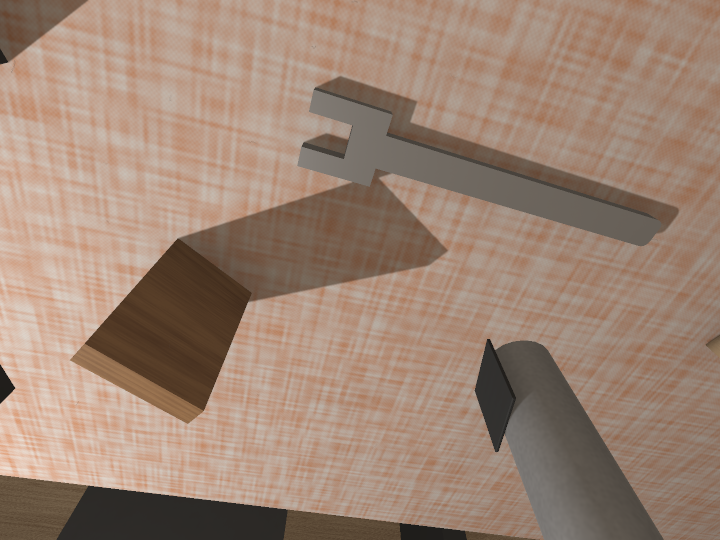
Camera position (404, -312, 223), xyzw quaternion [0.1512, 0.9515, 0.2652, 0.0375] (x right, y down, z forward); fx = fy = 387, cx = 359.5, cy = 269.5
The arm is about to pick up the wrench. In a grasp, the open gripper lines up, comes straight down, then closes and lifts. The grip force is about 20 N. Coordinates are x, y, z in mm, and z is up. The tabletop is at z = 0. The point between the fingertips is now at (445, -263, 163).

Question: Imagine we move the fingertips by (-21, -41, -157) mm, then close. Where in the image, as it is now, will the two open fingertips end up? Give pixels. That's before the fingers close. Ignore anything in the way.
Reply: (222, 65) and (423, 69)

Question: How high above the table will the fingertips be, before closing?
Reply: 6 mm

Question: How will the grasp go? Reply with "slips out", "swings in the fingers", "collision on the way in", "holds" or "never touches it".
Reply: never touches it

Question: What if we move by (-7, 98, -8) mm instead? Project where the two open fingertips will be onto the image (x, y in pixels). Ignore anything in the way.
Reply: (252, 538) and (538, 537)
